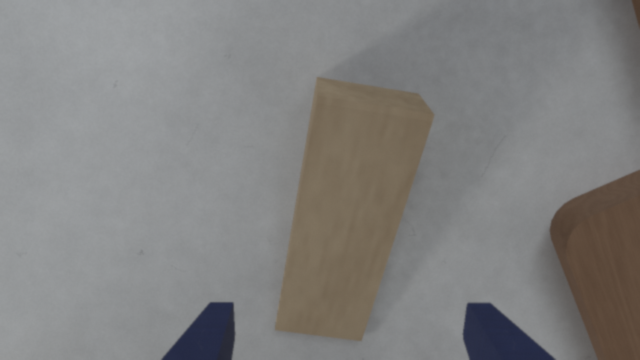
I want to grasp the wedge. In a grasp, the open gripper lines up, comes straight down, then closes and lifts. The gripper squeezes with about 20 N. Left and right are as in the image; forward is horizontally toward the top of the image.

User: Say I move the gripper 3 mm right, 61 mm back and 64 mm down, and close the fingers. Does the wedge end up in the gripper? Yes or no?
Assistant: No

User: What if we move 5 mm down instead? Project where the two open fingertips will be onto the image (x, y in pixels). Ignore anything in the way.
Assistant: (237, 304) and (458, 305)

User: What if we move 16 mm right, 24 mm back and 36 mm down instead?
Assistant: (306, 310) and (478, 311)

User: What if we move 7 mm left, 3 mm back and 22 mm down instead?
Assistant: (218, 277) and (416, 278)
